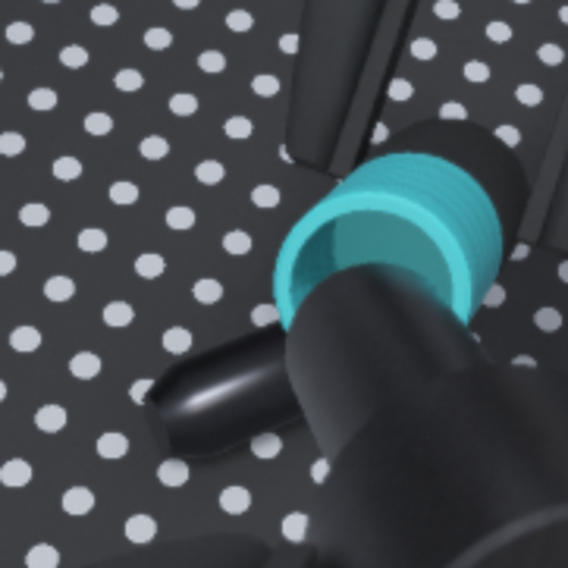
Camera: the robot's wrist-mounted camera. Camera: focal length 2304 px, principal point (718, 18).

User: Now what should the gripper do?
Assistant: Swing the held cylinder's rear end 21 degrees left, pivoting on its tip. Shift the held cylinder 2 mm left and 1 mm up in the image. Then push it straight in.
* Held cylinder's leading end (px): (372, 346)
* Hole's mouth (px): (371, 290)
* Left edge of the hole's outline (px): (289, 289)
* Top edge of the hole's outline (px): (369, 209)
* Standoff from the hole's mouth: 11 mm
